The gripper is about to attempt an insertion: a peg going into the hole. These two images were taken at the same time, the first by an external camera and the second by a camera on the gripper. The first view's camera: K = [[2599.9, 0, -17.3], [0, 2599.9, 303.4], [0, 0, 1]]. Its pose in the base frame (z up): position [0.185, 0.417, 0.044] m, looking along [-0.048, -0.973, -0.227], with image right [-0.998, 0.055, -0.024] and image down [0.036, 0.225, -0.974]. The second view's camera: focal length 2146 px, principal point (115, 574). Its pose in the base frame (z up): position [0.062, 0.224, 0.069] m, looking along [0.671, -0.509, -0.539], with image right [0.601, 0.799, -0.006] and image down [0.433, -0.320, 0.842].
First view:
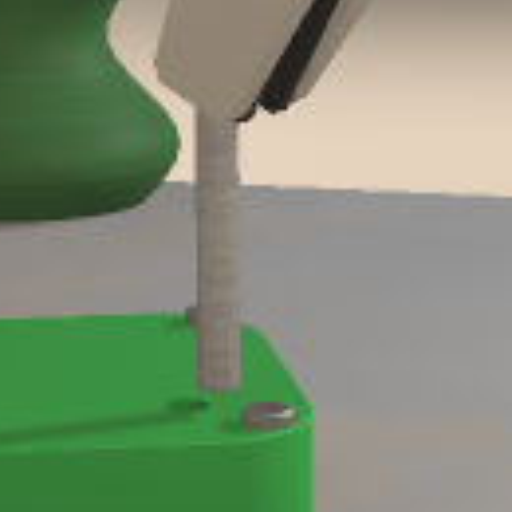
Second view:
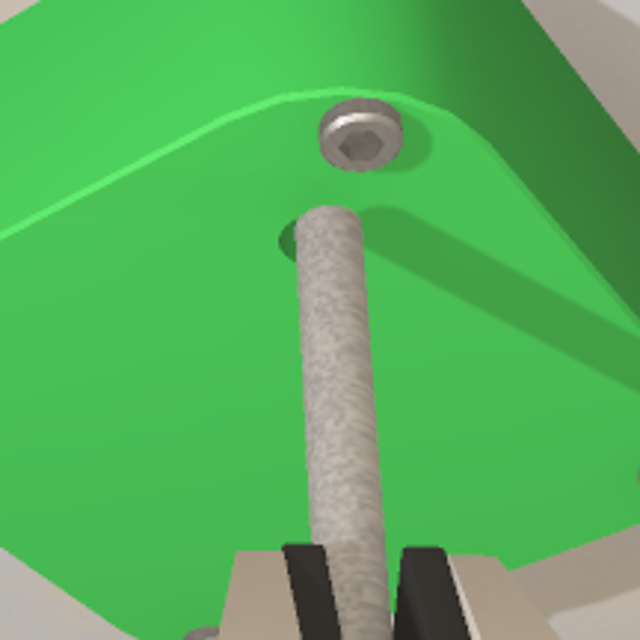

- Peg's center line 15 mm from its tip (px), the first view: (217, 237)
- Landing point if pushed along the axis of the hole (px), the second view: (326, 198)
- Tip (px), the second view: (328, 225)
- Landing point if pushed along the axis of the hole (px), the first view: (218, 411)
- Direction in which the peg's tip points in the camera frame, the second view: [0.01, -0.84, 0.54]
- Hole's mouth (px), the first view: (184, 405)
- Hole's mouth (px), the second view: (317, 239)
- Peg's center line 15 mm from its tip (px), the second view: (340, 419)
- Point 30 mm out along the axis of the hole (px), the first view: (182, 103)
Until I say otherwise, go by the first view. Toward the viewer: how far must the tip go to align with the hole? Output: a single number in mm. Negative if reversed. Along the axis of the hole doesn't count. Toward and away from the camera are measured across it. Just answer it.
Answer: -2.1
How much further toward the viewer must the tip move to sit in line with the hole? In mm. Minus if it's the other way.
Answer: -2.1
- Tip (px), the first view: (218, 388)
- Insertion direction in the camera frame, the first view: [0.02, 0.97, 0.23]
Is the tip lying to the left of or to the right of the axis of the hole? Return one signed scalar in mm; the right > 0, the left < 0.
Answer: 3.3
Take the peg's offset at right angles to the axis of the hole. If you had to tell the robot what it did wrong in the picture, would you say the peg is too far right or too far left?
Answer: I'd say it's too far right.
